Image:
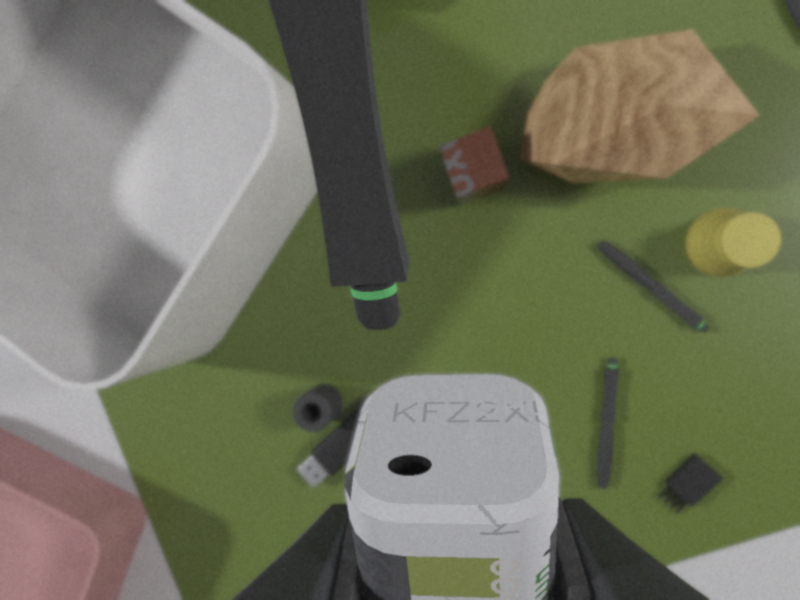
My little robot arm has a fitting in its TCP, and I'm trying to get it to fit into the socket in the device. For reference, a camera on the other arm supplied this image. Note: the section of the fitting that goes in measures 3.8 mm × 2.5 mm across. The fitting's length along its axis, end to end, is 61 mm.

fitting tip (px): (380, 323)
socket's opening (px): (409, 465)
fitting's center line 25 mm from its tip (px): (321, 12)
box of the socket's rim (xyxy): [387, 454, 431, 476]
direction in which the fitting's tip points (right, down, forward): [0.13, 0.82, 0.56]
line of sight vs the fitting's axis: 54°
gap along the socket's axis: 15 mm
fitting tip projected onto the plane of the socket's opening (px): (395, 458)
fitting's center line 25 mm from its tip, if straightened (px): (343, 6)
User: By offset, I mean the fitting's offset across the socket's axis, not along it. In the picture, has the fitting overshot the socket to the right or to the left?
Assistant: It has overshot to the left.
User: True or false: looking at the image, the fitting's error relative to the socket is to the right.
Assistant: False
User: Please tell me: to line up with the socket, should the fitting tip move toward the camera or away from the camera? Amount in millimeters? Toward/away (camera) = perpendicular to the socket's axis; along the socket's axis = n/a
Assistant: toward, 1 mm
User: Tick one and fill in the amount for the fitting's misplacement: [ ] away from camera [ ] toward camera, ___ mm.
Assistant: Away from camera, 1 mm
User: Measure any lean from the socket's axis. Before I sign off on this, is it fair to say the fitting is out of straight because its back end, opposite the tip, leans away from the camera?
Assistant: No
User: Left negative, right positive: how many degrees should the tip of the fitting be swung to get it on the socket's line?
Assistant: -3°
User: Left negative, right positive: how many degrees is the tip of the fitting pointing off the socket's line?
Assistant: 3°
